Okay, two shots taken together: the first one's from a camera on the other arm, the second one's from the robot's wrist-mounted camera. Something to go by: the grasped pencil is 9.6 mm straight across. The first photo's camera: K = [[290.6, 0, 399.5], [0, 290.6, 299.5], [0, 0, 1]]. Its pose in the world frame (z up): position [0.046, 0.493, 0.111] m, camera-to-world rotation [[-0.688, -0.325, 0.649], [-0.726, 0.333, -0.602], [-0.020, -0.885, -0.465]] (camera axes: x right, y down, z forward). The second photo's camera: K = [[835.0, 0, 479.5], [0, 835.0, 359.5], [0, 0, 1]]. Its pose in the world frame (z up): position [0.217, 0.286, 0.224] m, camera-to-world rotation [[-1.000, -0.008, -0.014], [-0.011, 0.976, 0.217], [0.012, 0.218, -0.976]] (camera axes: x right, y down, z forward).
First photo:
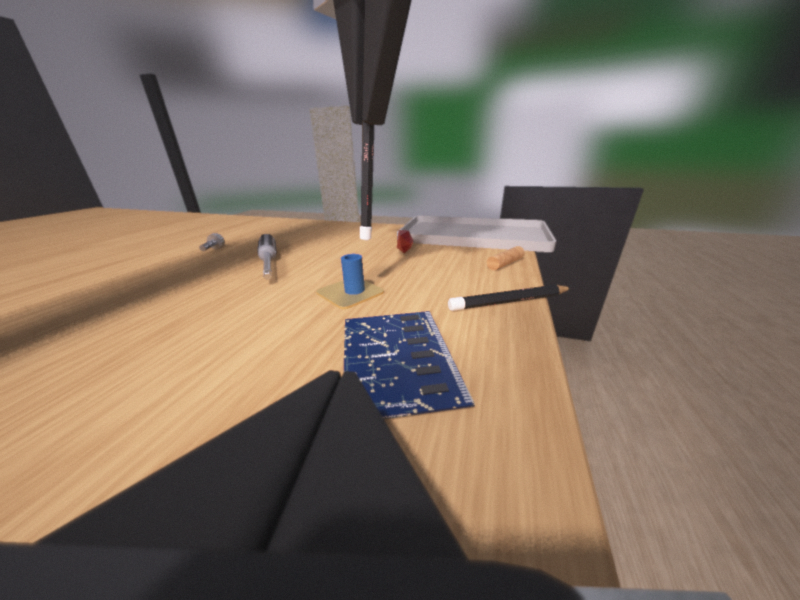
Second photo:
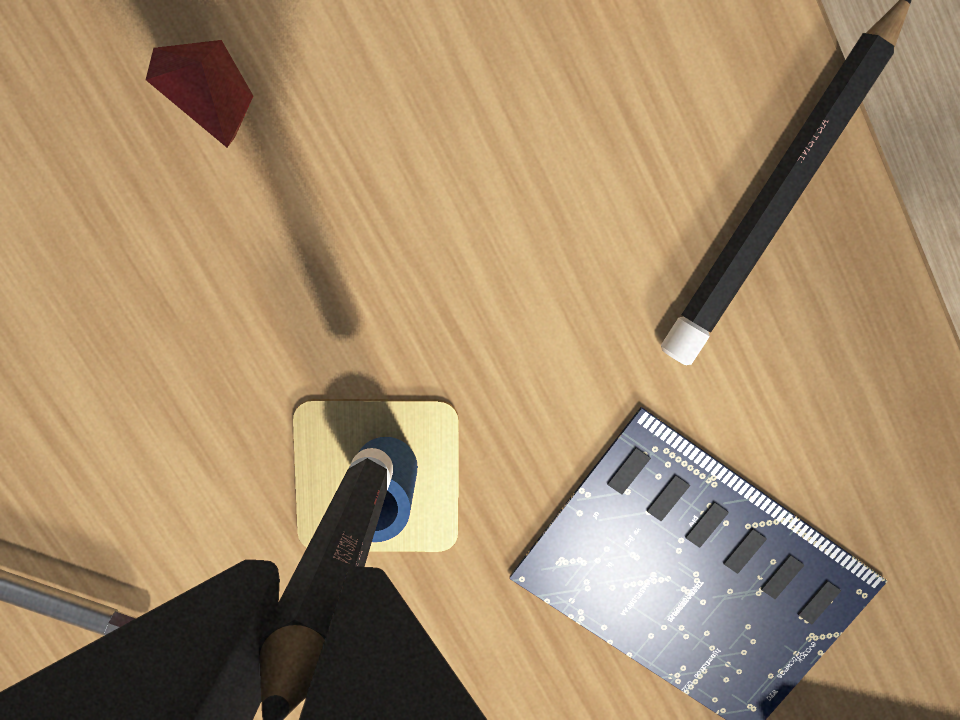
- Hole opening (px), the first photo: [351, 257]
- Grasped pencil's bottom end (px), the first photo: [365, 239]
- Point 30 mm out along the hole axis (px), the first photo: [347, 220]
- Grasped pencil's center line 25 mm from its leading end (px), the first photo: [366, 207]
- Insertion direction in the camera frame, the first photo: [0.02, 0.89, 0.47]
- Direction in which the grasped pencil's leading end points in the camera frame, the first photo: [-0.07, 0.91, 0.41]
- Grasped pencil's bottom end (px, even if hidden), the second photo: [372, 467]
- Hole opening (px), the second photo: [374, 508]
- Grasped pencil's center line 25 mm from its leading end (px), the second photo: [360, 498]
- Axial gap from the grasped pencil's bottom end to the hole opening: 12 mm
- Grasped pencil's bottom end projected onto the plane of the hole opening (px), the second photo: [378, 450]
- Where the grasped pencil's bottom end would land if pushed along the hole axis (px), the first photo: [366, 253]
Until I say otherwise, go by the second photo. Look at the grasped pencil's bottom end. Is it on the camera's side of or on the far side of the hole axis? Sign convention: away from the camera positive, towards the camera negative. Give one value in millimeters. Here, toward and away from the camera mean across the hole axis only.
-15
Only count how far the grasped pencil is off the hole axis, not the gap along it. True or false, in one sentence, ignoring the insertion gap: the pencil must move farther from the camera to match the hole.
True, it must move farther from the camera.
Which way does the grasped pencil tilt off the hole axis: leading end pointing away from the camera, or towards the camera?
Away
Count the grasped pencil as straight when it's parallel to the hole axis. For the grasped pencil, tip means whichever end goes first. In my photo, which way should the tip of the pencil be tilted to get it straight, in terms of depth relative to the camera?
Toward the camera
